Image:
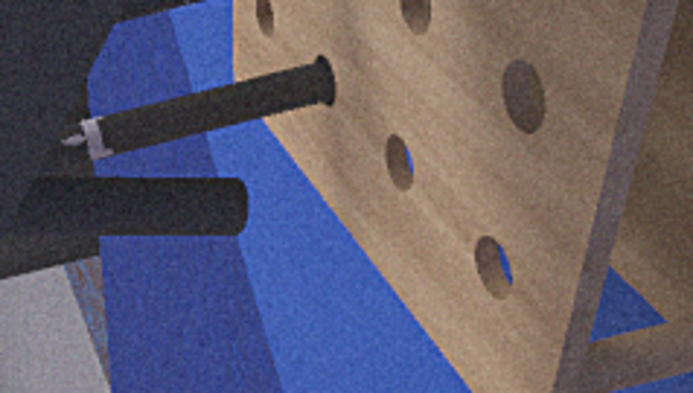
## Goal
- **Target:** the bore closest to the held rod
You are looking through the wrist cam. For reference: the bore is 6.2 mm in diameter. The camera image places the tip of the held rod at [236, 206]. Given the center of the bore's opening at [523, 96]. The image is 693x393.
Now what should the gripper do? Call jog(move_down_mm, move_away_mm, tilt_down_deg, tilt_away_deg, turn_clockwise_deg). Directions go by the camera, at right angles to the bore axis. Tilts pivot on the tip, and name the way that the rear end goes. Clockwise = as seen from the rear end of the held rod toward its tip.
jog(-3.0, -1.7, 14, 10, 0)

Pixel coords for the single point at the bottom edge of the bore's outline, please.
[531, 133]

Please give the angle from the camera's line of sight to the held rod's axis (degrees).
65.1 deg

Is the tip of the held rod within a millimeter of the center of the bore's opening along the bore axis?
No

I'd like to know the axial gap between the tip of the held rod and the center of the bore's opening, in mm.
25 mm

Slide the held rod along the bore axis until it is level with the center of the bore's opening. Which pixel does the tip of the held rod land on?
[520, 134]

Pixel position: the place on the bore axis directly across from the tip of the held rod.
[233, 170]

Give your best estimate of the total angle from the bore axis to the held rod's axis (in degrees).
16.7 deg

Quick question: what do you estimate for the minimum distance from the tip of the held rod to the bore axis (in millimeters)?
3 mm
